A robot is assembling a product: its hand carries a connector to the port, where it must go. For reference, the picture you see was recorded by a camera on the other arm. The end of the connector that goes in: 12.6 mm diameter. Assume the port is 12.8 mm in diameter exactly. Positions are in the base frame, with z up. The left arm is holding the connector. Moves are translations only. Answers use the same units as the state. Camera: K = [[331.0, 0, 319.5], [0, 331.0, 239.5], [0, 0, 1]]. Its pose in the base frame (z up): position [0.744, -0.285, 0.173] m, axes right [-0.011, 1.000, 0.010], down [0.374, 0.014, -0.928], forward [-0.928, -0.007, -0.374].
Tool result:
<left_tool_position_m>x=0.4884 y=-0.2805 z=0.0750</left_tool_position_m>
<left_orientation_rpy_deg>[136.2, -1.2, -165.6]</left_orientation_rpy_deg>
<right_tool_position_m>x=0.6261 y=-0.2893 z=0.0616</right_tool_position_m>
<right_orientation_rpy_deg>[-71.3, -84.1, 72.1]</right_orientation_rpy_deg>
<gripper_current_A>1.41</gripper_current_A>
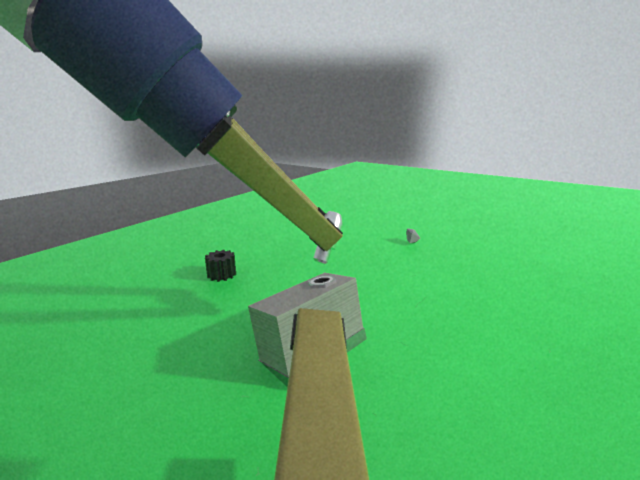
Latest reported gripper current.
1.41 A
